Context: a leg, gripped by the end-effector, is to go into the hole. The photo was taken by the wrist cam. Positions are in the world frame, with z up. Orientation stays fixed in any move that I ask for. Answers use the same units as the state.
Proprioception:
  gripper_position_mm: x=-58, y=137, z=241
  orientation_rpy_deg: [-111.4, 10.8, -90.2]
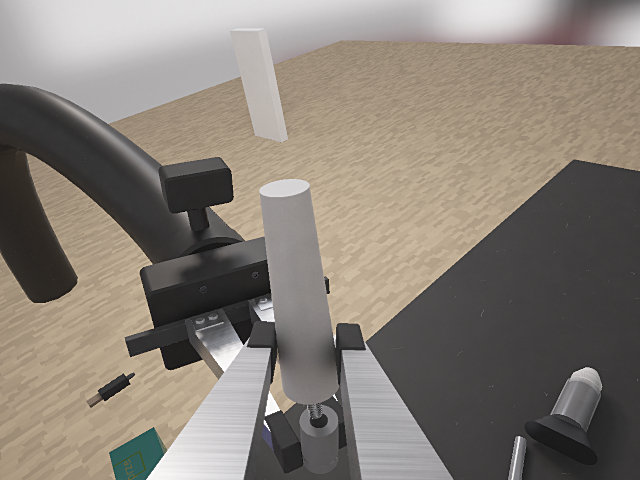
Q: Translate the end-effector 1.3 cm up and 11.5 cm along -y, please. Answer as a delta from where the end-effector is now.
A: x=0, y=-115, z=13

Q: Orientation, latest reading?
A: [-111.4, 10.8, -90.2]
